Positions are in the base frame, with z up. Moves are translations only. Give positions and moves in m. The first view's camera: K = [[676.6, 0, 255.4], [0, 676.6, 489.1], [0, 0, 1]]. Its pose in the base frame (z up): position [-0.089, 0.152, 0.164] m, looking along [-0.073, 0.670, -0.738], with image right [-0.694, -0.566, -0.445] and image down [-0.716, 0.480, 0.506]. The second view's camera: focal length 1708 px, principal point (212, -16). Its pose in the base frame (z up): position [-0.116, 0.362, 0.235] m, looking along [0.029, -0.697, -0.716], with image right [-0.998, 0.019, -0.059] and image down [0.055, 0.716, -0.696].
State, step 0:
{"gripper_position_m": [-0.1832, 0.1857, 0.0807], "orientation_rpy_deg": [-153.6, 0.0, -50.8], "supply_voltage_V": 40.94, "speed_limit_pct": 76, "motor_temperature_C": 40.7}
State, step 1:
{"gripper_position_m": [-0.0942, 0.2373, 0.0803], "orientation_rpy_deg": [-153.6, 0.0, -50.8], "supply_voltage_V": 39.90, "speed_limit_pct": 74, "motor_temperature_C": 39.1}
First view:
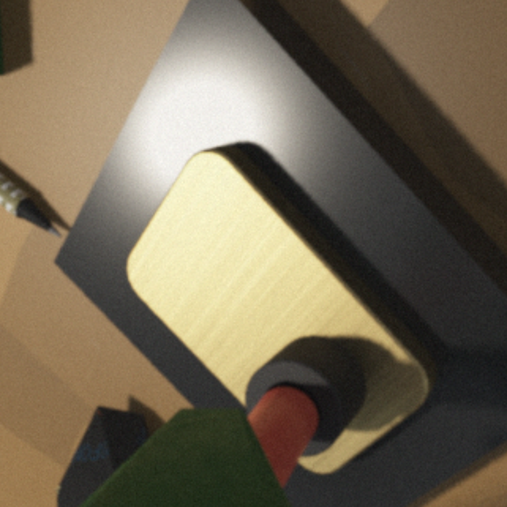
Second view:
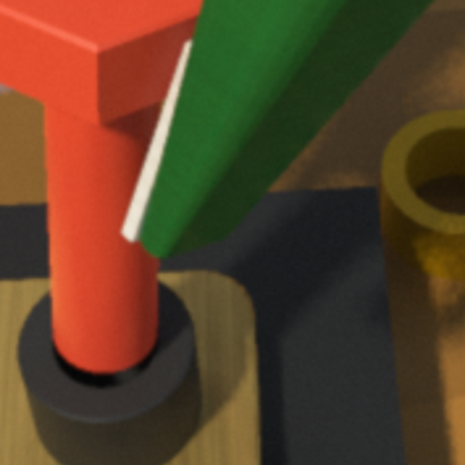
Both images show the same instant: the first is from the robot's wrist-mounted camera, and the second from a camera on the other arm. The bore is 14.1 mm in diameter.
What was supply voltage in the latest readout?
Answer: 39.90 V
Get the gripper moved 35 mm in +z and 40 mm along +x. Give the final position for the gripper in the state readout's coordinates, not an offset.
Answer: [-0.0542, 0.2373, 0.1153]
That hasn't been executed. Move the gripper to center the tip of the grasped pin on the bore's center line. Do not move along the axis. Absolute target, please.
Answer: [-0.0942, 0.2373, 0.0803]
